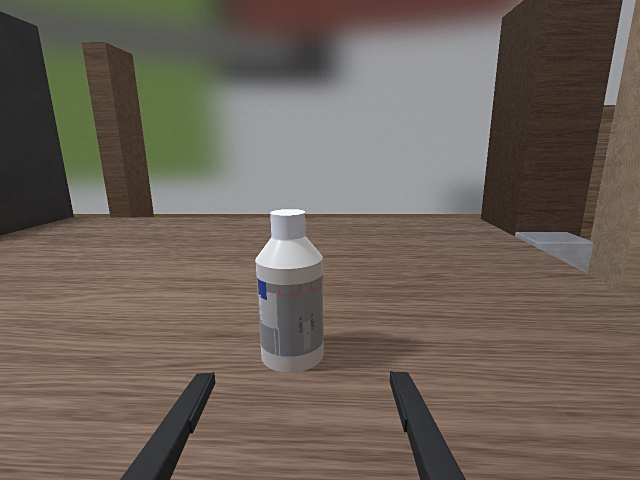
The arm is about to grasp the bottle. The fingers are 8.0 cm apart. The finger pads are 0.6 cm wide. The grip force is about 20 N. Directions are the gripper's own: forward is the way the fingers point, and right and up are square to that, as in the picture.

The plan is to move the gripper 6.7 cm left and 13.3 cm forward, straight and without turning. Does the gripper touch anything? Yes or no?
Yes
